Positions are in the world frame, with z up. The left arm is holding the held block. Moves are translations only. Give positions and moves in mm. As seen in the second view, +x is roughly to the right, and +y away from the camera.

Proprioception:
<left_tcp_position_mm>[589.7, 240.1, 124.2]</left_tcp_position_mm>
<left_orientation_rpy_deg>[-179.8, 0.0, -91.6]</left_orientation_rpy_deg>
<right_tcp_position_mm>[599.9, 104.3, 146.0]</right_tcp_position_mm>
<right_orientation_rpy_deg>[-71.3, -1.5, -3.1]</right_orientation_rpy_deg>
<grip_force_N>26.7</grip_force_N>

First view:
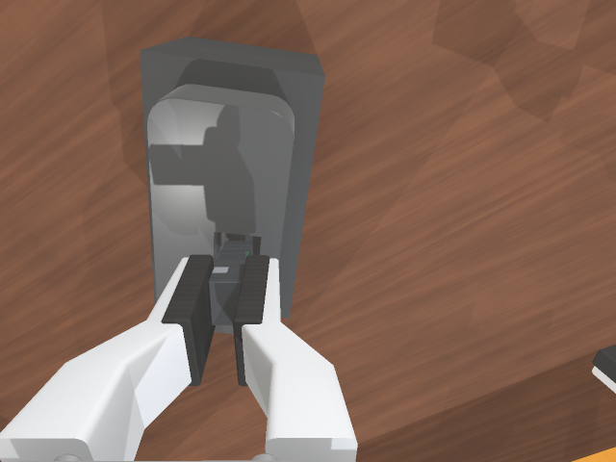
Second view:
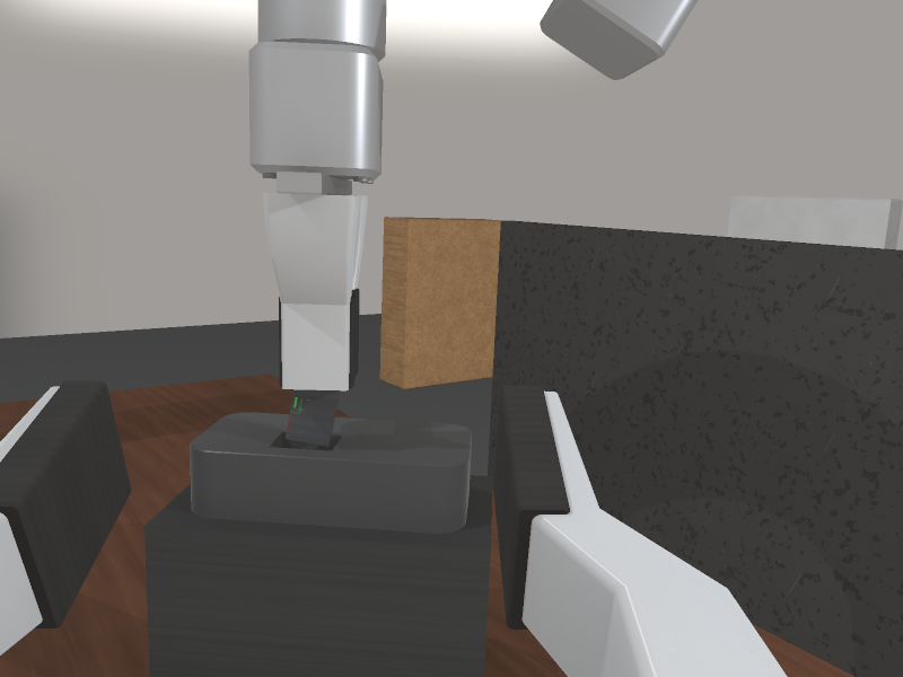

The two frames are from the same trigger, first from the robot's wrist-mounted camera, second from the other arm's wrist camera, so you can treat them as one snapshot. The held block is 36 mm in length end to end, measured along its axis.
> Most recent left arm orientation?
[-179.8, 0.0, -91.6]
